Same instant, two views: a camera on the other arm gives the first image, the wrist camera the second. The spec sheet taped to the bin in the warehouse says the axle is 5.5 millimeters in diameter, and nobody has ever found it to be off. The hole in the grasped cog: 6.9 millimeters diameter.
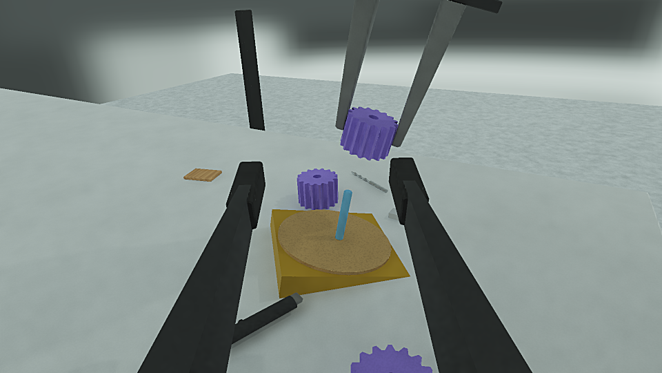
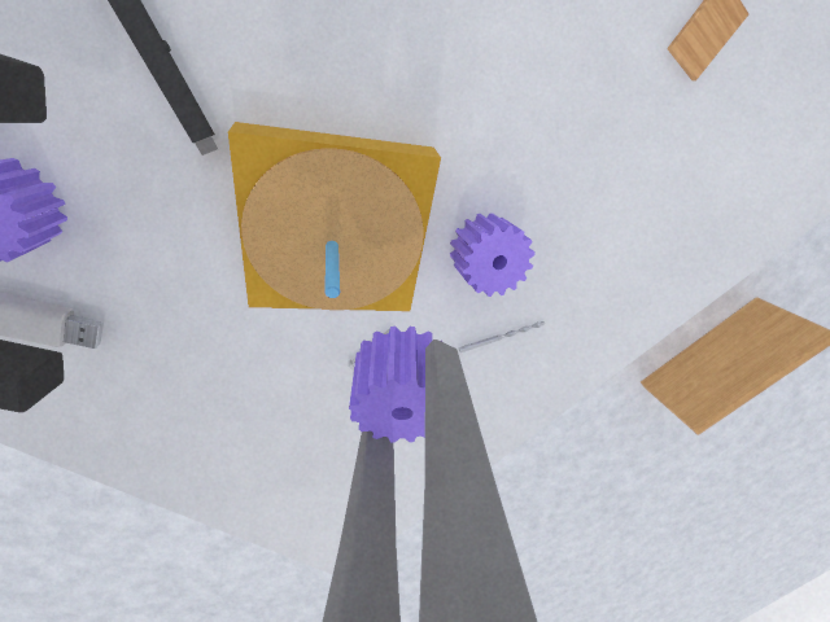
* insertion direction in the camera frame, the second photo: [-0.17, -0.62, 0.76]

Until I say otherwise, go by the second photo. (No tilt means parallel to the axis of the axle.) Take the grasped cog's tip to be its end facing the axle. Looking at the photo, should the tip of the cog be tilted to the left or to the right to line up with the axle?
To the left.

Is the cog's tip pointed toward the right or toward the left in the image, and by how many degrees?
Toward the right, 9°
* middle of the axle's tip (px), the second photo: (332, 293)
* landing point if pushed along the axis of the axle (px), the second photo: (395, 322)

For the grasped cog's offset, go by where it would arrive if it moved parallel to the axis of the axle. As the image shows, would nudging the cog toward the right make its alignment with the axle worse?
Yes

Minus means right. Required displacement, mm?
22.4 mm

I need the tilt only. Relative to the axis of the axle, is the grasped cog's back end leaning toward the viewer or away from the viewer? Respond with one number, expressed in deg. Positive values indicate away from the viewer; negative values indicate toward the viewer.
1
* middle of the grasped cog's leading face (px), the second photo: (402, 360)
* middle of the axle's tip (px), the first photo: (348, 191)
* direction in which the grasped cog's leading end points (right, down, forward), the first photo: [-0.23, 0.83, 0.51]

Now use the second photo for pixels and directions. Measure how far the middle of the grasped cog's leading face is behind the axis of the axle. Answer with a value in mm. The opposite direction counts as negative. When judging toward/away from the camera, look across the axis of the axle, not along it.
17.9
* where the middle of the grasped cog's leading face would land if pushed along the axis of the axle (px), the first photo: (358, 176)
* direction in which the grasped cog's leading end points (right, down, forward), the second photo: [-0.02, -0.64, 0.77]
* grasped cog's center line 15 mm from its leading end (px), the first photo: (370, 128)
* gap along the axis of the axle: 20.9 mm
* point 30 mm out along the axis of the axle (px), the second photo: (333, 350)
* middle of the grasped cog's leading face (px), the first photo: (363, 148)
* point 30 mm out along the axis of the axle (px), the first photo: (357, 146)
